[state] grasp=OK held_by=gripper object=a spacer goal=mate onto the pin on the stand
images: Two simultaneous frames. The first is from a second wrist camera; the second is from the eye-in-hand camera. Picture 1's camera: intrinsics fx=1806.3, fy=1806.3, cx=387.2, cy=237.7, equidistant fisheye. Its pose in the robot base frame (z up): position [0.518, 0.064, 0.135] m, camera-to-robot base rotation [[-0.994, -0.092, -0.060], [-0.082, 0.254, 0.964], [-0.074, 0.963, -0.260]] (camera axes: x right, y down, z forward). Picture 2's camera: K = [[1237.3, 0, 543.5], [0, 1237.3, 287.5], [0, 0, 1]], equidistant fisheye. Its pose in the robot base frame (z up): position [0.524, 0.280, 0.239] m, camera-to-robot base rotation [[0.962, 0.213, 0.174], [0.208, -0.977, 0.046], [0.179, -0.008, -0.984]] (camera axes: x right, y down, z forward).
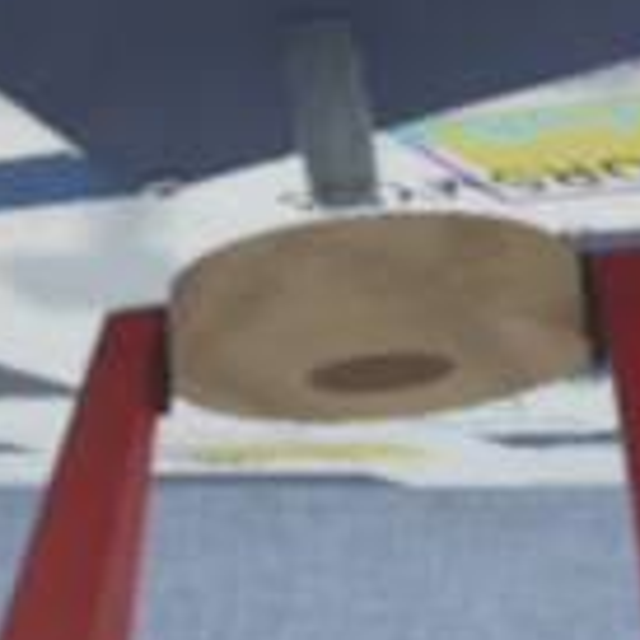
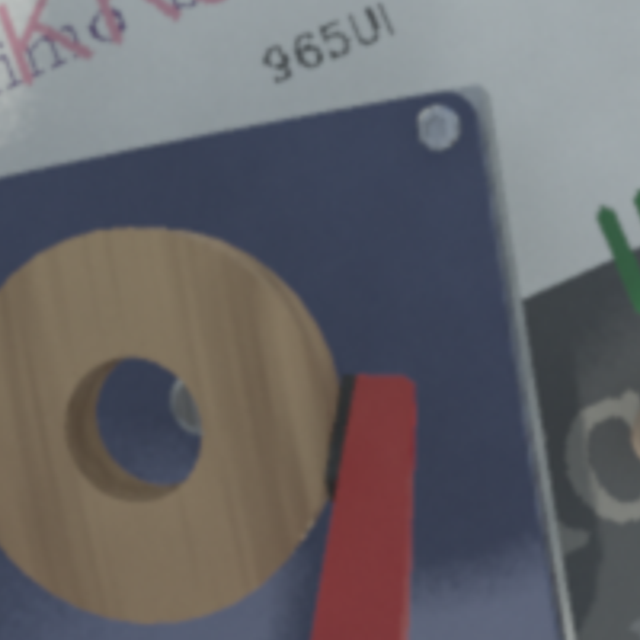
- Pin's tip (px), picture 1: (347, 201)
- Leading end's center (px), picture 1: (372, 280)
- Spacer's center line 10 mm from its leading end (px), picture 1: (380, 365)
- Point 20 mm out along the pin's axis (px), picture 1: (377, 367)
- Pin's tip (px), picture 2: (197, 403)
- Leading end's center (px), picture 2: (159, 417)
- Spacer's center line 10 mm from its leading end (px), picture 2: (134, 429)
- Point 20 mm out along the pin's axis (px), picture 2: (137, 424)
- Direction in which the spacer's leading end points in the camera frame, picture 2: [-0.01, -0.04, 1.00]
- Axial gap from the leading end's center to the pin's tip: 10 mm
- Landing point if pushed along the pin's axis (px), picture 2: (188, 407)
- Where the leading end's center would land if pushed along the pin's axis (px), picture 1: (357, 197)
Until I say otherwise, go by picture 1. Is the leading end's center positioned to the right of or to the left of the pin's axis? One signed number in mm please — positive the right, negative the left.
1
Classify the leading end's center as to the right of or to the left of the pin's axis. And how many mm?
Right, 1 mm
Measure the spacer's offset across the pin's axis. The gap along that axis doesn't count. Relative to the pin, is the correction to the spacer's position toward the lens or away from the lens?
Away from the lens
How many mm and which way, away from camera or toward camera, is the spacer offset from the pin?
1 mm toward the camera.
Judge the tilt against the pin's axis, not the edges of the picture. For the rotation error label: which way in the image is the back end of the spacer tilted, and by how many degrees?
Left, 5°
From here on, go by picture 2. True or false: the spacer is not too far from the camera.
False
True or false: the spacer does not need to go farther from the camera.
True
